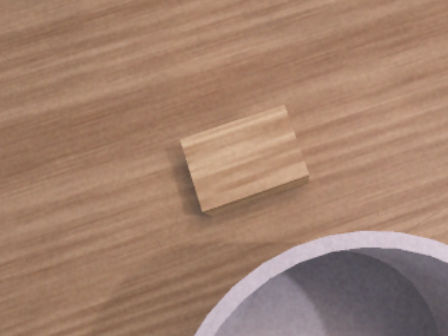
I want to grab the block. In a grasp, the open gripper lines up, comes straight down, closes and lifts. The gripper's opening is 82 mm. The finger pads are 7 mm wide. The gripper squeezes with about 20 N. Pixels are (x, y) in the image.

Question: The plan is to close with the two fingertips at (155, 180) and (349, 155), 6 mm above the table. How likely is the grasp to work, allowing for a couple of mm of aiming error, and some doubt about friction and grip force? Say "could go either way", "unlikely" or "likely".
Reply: likely
